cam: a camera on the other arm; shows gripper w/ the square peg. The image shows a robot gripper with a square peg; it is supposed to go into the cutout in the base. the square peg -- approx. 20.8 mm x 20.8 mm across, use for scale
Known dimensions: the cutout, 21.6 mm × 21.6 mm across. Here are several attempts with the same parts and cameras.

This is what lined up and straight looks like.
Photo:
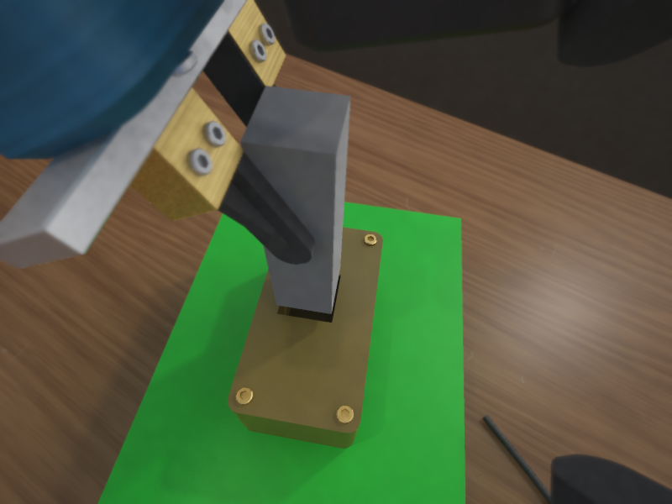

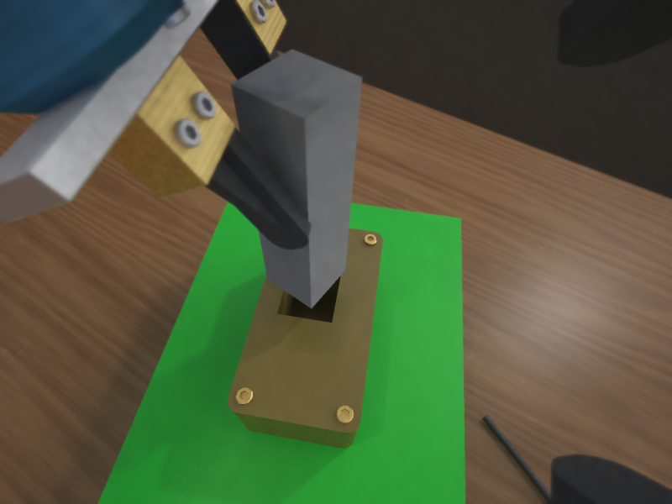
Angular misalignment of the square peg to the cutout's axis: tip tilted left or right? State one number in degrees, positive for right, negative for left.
-1
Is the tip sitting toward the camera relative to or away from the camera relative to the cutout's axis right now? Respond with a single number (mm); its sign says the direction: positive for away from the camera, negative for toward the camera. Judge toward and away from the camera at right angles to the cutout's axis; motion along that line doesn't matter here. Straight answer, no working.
1.6
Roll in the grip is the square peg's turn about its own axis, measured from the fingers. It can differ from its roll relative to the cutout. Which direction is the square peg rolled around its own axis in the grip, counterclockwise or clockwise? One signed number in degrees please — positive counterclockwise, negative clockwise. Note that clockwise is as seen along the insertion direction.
-27
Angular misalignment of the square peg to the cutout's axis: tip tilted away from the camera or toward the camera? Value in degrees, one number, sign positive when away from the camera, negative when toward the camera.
-3
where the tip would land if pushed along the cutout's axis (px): [307, 290]
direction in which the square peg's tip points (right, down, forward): [-0.03, 0.61, 0.79]

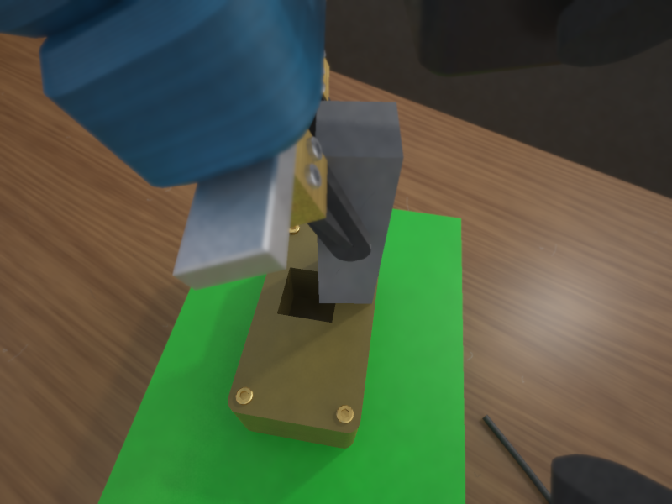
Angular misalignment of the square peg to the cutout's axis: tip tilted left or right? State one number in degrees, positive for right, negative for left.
0
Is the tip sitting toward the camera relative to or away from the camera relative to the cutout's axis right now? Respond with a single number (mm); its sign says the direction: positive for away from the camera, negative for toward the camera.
6.3
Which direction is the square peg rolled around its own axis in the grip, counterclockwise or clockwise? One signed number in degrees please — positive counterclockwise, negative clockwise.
0
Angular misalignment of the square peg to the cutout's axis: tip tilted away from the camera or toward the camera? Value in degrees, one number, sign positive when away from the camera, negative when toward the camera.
1
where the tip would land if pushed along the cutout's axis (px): [345, 280]
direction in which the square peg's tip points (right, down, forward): [-0.02, 0.55, 0.83]

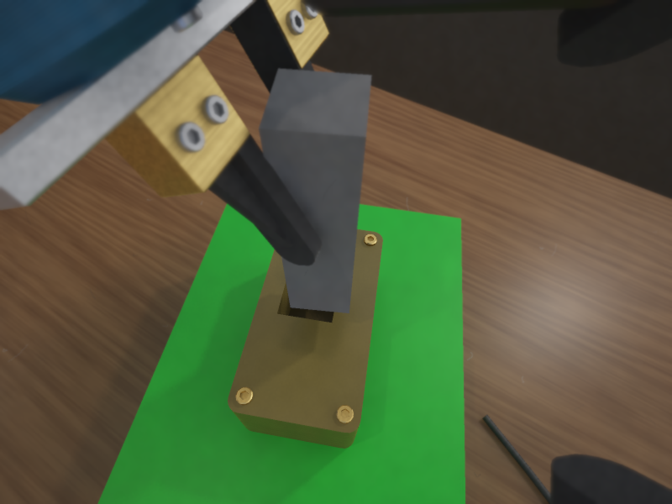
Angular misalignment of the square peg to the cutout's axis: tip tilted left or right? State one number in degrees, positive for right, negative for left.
0
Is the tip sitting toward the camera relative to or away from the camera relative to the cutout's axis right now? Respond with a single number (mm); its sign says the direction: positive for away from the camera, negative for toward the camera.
-4.0
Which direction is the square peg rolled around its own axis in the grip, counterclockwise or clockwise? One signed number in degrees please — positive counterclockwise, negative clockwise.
15
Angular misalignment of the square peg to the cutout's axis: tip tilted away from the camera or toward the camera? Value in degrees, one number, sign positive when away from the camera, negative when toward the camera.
0
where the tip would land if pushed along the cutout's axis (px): [323, 302]
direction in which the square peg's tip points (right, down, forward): [-0.01, 0.57, 0.82]

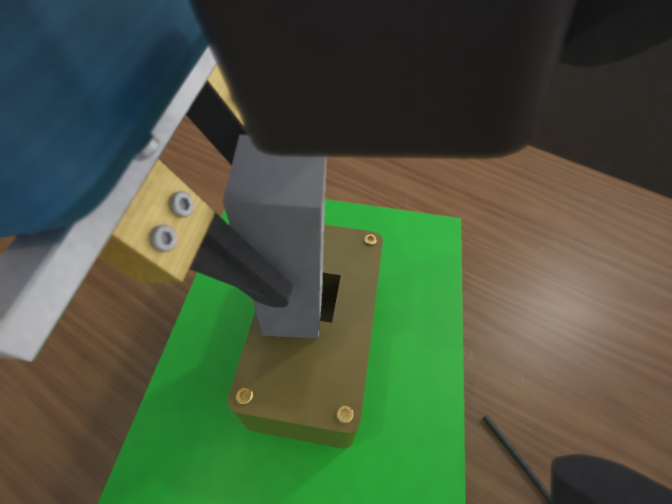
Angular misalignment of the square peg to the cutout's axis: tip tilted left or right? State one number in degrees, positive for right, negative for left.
-1
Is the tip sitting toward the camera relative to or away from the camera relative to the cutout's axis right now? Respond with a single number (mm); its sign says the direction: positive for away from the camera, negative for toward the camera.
-7.2
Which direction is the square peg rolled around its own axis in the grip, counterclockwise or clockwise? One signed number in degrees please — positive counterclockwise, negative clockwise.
10
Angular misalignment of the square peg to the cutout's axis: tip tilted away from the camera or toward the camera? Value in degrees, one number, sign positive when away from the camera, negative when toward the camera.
2
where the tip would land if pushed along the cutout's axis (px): [293, 312]
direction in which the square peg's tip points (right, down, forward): [-0.04, 0.54, 0.84]

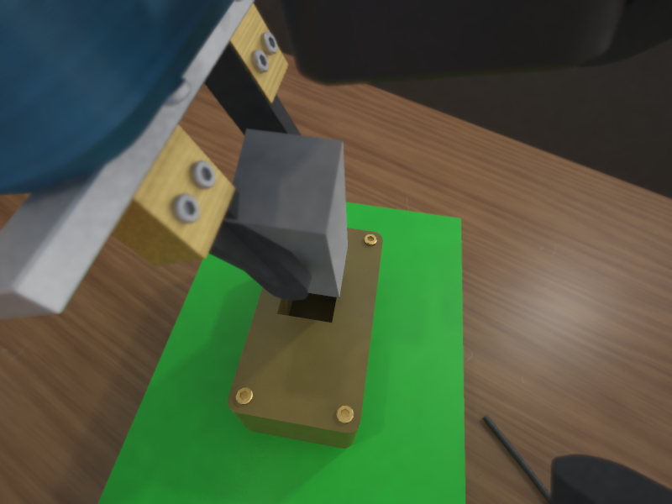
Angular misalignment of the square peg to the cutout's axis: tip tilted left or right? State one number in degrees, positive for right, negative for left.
5
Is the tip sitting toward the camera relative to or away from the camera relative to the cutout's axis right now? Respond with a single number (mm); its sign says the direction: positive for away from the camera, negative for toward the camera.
6.4
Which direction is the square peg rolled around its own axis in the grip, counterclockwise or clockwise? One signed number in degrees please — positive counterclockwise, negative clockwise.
0
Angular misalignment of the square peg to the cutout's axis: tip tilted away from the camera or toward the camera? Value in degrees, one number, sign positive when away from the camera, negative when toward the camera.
18
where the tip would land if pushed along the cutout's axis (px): [317, 279]
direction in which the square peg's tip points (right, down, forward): [0.04, 0.27, 0.96]

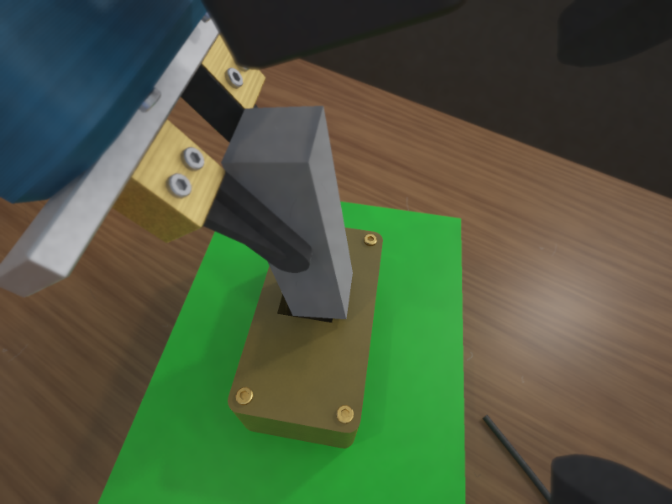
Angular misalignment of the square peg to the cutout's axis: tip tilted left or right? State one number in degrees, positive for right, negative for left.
9
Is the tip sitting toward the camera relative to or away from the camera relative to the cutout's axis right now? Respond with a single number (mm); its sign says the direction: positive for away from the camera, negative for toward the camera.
-1.3
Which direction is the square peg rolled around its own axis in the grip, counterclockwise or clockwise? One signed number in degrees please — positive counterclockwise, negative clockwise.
0
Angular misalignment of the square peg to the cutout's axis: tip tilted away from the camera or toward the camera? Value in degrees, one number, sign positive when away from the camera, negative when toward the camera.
-2
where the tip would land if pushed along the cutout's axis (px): [323, 296]
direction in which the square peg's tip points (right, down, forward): [0.13, 0.59, 0.80]

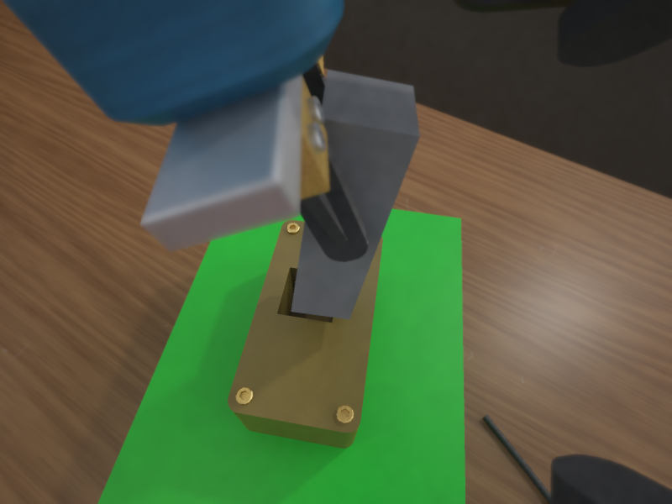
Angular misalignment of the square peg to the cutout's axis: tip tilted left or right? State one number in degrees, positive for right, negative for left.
-8
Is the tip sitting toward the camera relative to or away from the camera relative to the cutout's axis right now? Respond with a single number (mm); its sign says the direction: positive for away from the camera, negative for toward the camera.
-5.4
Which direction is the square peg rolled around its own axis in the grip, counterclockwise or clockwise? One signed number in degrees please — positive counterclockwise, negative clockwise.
-6
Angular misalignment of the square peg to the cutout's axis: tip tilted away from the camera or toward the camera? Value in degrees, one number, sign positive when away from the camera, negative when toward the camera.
-4
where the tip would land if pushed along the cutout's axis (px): [322, 305]
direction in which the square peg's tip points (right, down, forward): [-0.16, 0.62, 0.77]
